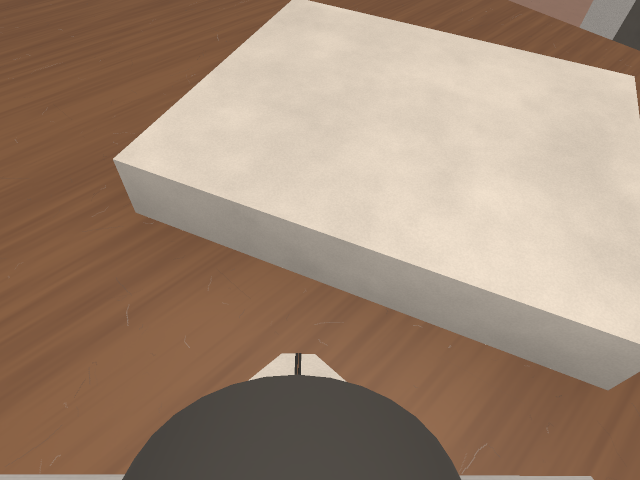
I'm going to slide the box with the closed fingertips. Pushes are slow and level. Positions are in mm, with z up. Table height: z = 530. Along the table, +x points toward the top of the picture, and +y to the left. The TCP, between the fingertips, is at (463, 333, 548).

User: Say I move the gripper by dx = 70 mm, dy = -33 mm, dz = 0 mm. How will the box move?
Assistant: It slides along with almost no turn.

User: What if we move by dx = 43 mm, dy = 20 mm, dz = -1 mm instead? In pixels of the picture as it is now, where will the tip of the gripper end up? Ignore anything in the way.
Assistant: (251, 261)

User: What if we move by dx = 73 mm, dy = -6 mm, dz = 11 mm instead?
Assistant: (316, 188)

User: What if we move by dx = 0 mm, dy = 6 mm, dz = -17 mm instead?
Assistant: (282, 380)
